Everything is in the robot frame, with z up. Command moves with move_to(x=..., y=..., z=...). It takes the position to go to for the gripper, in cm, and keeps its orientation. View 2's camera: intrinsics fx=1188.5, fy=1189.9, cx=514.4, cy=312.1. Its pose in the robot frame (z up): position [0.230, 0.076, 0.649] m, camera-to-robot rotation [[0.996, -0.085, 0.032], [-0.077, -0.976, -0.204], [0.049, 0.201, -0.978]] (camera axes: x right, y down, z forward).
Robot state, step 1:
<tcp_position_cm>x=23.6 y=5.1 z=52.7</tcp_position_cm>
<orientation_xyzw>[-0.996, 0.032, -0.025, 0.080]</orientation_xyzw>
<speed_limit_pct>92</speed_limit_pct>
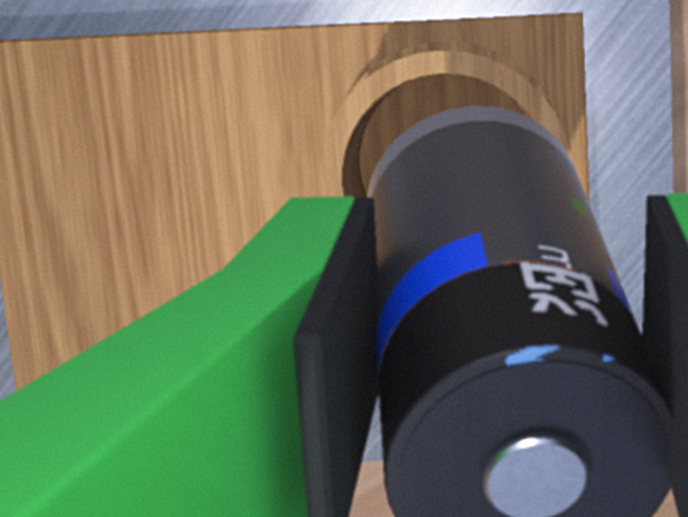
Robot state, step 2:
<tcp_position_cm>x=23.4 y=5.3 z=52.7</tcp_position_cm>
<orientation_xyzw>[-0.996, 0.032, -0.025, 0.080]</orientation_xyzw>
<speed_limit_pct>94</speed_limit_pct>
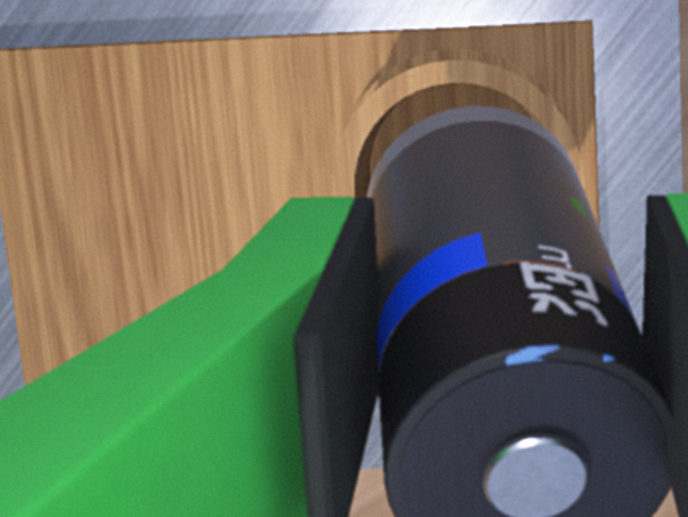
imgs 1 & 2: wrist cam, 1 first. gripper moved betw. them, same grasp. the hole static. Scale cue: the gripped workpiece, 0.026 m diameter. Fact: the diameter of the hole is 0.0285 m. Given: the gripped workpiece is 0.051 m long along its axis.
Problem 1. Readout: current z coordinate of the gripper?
52.7
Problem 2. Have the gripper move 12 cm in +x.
move_to(x=35.4, y=5.3, z=52.7)
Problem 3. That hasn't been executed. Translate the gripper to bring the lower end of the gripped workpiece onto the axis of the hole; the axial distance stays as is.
move_to(x=23.2, y=5.3, z=52.7)
